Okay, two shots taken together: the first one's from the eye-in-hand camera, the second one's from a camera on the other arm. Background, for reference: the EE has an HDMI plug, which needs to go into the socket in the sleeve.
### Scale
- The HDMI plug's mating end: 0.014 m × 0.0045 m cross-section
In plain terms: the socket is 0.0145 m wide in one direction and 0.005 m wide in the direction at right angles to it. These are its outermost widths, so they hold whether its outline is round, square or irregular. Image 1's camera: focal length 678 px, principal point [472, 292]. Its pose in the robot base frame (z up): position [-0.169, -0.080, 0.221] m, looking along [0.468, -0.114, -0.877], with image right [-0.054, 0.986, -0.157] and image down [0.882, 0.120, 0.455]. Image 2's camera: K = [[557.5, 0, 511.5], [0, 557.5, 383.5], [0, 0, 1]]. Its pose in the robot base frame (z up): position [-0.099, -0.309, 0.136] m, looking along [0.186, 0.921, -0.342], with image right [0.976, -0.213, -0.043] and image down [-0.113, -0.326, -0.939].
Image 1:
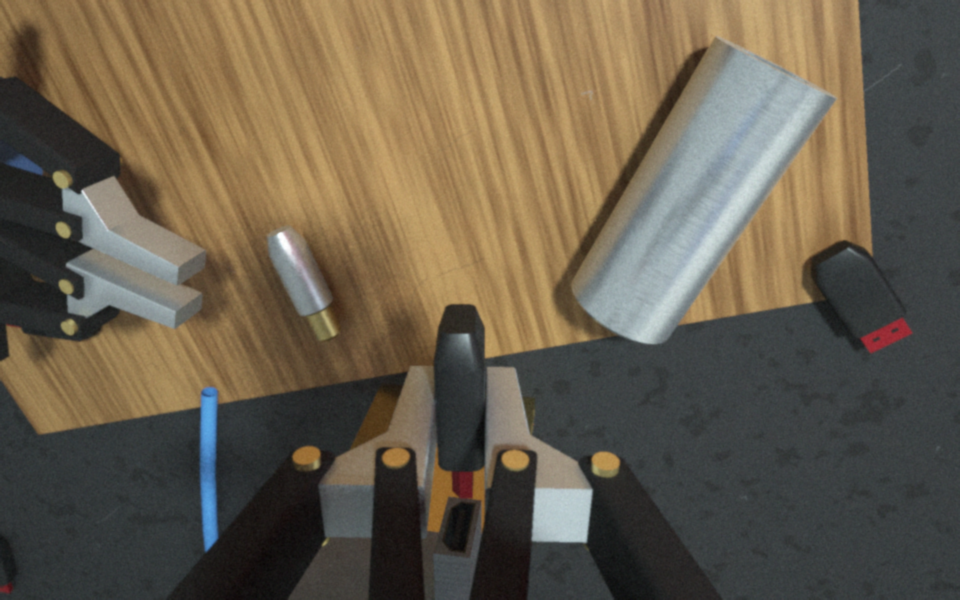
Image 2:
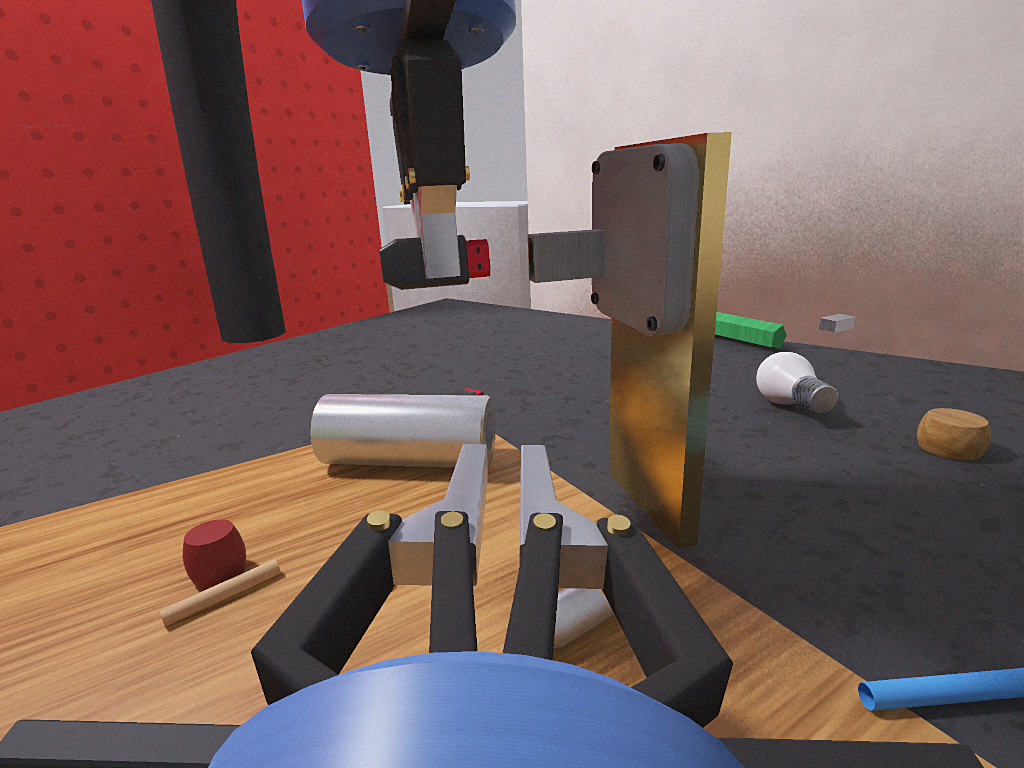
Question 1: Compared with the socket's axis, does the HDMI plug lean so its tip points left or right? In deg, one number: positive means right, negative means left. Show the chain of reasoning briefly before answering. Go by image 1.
Tip at [463, 476]
30 mm back along its center line: [460, 362]
If it were straight, that would be at [462, 362]
The difference has a component of 1.7 px left
At about 4.97 px/mm, that's 1.7 / 4.97 = 0.3 mm
Its tail end leans asin(0.3 / 30) = 1° that way, so its tip points right
=> 1
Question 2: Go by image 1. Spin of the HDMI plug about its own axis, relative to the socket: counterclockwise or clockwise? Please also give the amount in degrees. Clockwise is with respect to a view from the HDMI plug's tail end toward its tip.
Counterclockwise, 8 deg
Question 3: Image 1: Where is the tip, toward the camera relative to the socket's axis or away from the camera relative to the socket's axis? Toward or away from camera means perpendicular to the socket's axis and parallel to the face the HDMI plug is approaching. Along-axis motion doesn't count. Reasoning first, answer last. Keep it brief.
Image 1: tip at [463, 476], socket at [458, 525]
Image 2: tip at [488, 257], socket at [531, 258]
Let g be the gap along the axis, d the offset away from image 1's camera, and s the offset to the right in image 1
s ≈ 1.2 mm
In image 1 it looks 10.4 mm out along the axis: 0.69 g + 0.72 d = 10.4
In image 2 it looks 16.4 mm out along the axis: 0.96 g - 0.01 d + 0.29 s = 16.4
Solving: g = 16.7 mm, d = -1.6 mm
=> Toward
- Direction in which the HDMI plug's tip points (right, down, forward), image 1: [0.01, 0.89, 0.46]
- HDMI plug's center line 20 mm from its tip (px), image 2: [436, 261]
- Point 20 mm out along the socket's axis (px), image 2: [481, 262]
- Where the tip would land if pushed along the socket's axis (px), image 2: [530, 254]
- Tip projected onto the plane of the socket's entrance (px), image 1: [463, 530]
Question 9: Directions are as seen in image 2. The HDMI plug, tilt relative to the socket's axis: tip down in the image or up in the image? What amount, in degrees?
0 deg
